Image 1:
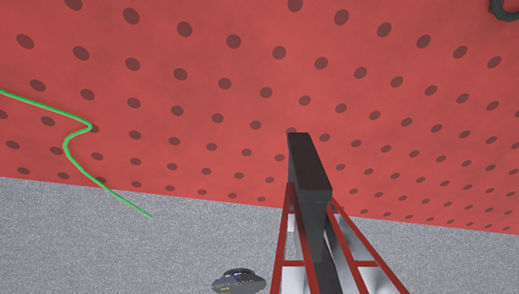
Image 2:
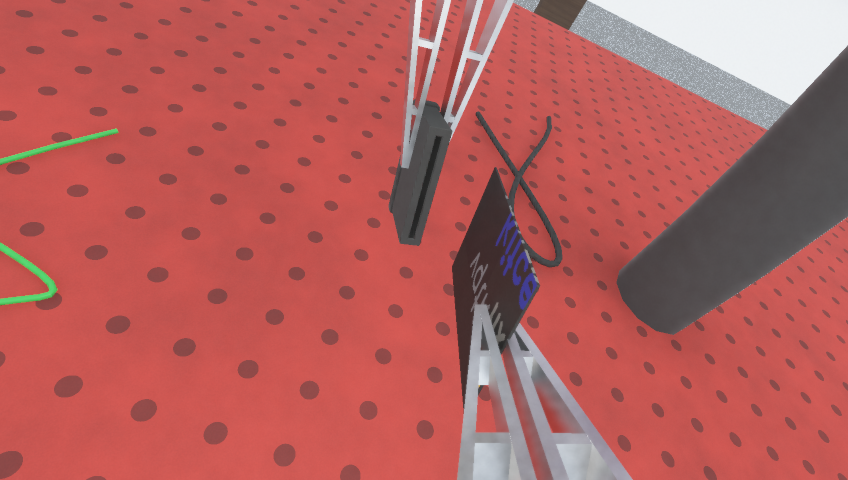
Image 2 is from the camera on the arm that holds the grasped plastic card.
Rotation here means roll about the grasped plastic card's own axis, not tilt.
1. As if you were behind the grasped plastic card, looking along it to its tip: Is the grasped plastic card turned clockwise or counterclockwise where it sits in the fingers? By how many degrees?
Clockwise, 18°

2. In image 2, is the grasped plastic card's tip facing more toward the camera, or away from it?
Away

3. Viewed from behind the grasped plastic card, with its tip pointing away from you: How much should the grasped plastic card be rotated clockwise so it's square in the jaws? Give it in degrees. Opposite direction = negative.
-18
